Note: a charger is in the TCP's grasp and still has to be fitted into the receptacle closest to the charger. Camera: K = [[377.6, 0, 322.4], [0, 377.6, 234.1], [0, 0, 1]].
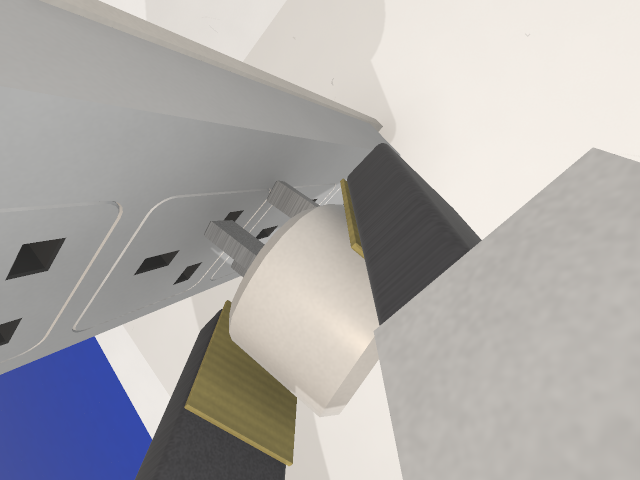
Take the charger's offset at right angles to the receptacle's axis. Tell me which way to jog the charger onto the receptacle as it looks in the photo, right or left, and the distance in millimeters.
Left, 15.1 millimeters
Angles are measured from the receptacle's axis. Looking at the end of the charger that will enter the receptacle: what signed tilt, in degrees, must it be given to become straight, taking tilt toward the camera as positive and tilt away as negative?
10°
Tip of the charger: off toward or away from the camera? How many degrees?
Away, 10°
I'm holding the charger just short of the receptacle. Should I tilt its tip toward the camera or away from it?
Toward the camera.
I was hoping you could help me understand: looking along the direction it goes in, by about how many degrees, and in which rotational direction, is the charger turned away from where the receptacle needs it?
6° clockwise
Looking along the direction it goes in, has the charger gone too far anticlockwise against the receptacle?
No
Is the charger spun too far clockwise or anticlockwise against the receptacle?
clockwise
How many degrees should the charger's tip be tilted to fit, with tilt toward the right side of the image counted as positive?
11°
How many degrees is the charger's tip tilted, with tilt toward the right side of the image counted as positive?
-11°
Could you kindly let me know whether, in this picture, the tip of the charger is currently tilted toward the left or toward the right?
The tip is tilted toward the left.
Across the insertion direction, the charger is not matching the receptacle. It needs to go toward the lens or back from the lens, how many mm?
Back from the lens, 2.8 mm.
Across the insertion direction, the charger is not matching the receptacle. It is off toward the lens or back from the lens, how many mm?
Toward the lens, 2.8 mm.
